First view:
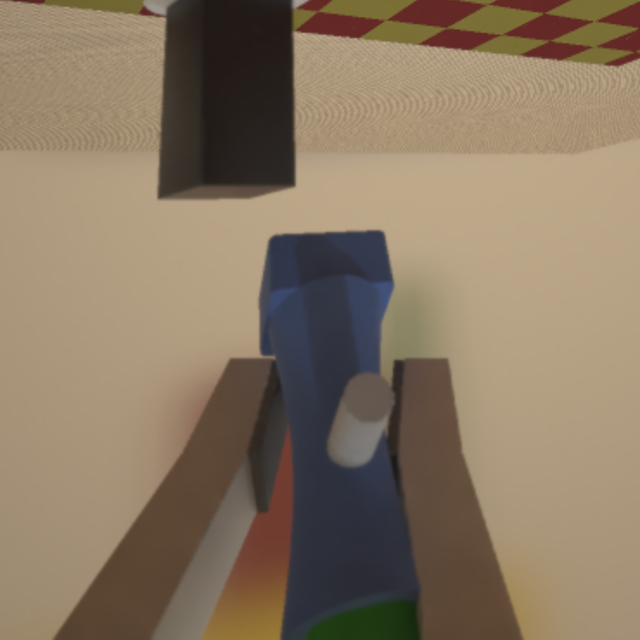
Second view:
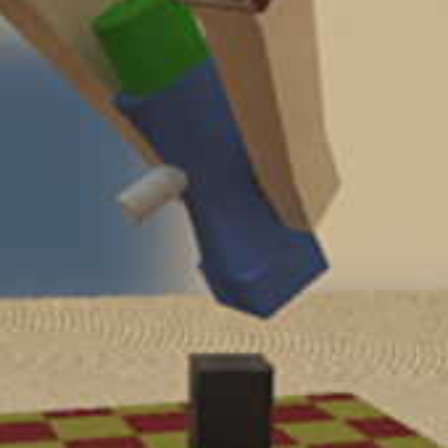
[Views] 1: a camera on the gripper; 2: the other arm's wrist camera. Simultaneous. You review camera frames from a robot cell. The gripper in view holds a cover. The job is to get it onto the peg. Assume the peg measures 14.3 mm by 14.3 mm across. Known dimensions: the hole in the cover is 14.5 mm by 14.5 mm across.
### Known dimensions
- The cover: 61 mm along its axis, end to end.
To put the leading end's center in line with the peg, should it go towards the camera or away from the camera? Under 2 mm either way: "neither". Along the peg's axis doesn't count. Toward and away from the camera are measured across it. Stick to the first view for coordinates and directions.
towards
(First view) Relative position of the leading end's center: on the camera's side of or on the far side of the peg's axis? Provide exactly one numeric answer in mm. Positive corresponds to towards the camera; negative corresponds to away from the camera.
-22.6
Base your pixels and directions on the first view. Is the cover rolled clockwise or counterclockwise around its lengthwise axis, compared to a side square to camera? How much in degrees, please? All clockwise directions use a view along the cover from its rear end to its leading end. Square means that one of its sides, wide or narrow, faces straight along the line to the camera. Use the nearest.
clockwise, 11.4°
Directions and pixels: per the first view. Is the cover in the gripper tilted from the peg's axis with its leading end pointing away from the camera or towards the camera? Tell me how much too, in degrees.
away, 32.7°
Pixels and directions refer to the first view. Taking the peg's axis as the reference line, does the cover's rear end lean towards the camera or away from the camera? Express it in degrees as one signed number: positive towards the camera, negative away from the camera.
32.7
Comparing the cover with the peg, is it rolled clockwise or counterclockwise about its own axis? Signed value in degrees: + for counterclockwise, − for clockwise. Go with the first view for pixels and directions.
23.5
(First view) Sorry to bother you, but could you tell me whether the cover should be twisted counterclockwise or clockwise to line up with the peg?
Clockwise
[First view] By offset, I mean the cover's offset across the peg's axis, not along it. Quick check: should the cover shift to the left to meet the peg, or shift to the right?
It should shift to the left.
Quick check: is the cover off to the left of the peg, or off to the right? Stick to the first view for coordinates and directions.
It's off to the right.
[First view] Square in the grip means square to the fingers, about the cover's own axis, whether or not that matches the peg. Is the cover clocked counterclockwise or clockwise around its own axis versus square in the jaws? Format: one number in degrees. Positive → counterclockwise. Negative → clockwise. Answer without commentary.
-14.7
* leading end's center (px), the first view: (320,265)
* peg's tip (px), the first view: (226,193)
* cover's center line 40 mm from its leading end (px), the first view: (348,544)
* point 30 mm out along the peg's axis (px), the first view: (223,436)
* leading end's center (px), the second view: (272,285)
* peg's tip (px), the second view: (231,361)
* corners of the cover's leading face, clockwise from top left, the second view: (214,303), (278,251), (333,266), (266,322)
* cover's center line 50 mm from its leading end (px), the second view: (163,62)
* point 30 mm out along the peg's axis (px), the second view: (235,197)
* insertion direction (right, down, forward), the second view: [-0.05, 0.95, 0.31]
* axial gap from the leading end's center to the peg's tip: 10.5 mm
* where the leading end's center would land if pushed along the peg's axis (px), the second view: (270,335)
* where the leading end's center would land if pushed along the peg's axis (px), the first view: (319,202)
